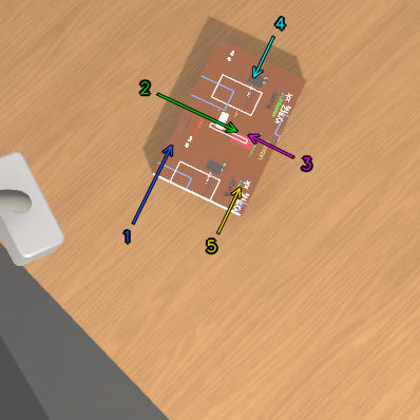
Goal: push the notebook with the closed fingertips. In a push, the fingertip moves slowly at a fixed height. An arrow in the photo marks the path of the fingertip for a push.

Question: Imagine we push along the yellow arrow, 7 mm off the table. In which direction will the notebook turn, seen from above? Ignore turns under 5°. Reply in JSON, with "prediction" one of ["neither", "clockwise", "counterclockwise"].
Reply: {"prediction": "counterclockwise"}
